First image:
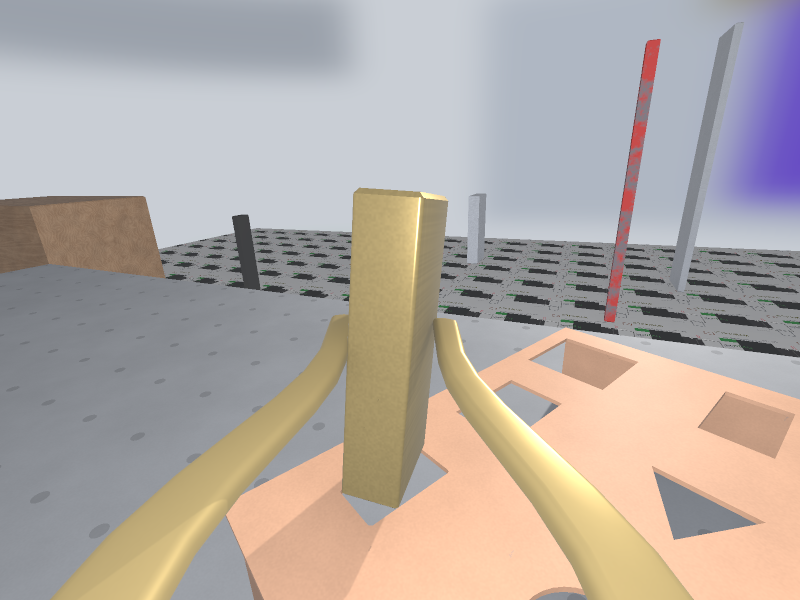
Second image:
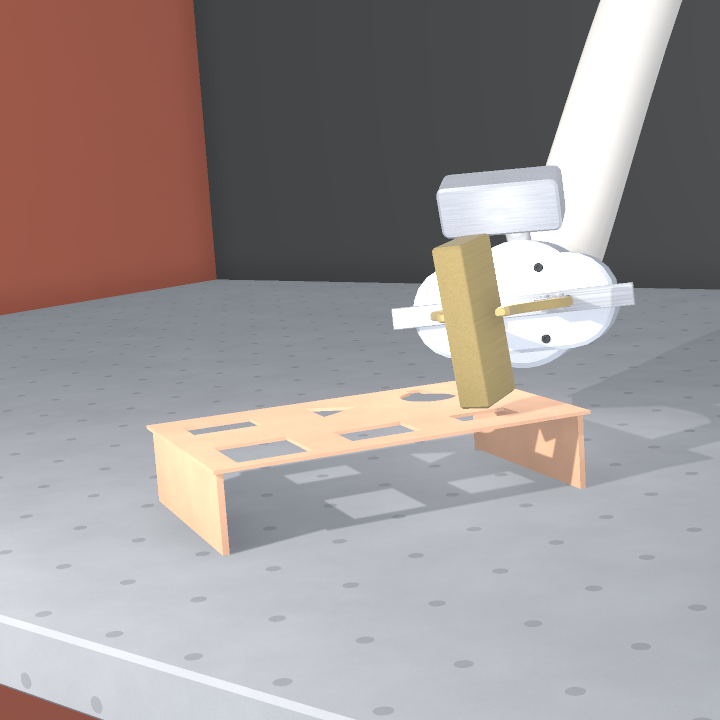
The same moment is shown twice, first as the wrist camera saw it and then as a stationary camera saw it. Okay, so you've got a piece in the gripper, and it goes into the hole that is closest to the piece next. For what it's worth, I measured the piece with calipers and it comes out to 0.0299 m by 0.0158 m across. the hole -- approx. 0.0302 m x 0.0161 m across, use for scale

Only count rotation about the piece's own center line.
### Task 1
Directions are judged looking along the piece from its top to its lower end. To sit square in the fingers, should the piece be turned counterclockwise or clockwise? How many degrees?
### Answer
counterclockwise, 16.9°
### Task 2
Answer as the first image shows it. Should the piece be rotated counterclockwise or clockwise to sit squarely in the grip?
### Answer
counterclockwise
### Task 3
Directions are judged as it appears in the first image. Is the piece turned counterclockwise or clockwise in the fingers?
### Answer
clockwise
